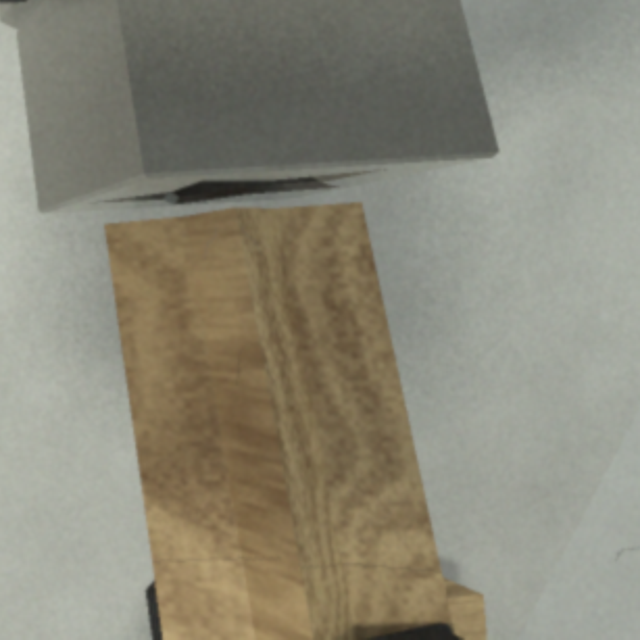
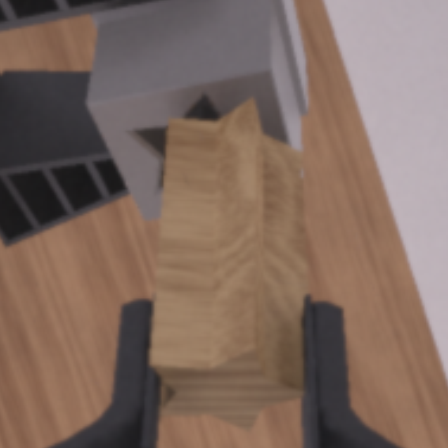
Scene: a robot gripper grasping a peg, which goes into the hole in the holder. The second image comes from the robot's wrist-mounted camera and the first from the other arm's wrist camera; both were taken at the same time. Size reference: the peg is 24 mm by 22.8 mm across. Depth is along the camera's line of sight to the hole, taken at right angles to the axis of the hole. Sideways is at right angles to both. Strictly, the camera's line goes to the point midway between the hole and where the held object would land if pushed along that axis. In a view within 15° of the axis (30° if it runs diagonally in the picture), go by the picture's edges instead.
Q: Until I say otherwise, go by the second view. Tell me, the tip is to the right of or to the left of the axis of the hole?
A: Right
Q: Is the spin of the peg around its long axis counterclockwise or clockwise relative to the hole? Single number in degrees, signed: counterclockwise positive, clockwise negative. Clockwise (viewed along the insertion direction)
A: -14
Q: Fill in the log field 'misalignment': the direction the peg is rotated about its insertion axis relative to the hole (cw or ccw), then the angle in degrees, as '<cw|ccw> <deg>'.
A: cw 14
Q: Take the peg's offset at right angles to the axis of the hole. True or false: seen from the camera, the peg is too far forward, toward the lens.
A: True
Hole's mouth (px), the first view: (234, 190)
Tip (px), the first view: (225, 215)
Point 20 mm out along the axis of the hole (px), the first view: (273, 406)
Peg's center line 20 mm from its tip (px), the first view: (261, 422)
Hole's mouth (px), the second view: (201, 153)
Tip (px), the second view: (229, 150)
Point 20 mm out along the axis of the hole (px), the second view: (197, 239)
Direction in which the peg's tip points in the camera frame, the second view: [0.02, -0.84, 0.55]
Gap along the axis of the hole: 2.1 mm
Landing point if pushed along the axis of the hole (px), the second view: (229, 142)
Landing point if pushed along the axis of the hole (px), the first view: (221, 195)
